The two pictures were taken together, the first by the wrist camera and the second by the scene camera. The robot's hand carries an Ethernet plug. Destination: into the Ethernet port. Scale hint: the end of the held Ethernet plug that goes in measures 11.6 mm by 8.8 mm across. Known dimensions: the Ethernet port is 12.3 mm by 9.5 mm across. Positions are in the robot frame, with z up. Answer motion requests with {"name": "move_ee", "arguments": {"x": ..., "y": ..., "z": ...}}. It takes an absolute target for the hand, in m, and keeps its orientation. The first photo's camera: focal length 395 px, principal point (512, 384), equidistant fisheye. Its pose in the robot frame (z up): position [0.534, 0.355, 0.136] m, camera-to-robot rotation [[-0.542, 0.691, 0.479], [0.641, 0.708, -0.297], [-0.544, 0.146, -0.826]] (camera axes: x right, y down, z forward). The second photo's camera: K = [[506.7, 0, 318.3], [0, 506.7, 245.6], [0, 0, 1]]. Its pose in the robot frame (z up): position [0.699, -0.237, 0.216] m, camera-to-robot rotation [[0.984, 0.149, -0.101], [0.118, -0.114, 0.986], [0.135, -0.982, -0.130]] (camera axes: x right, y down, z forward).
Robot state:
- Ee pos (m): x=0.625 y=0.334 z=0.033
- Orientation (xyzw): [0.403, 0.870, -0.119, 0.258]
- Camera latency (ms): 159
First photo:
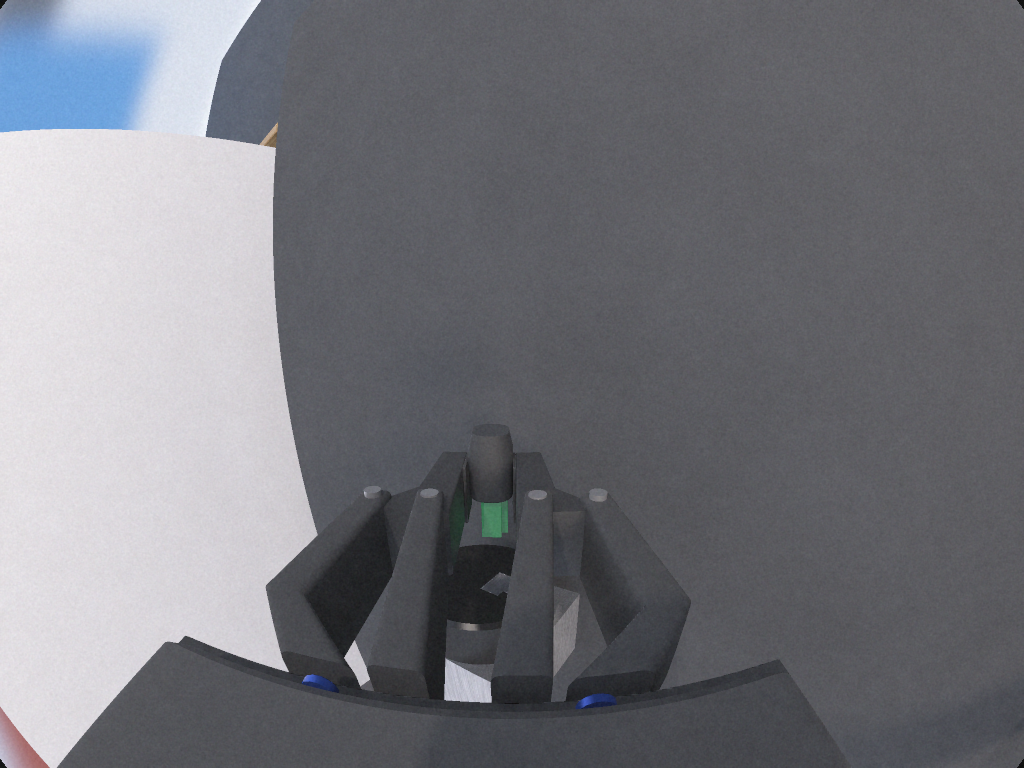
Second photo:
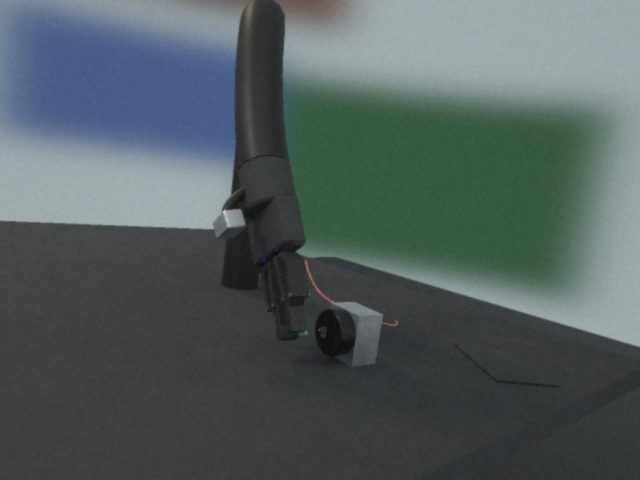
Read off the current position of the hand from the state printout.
x=0.625 y=0.334 z=0.033
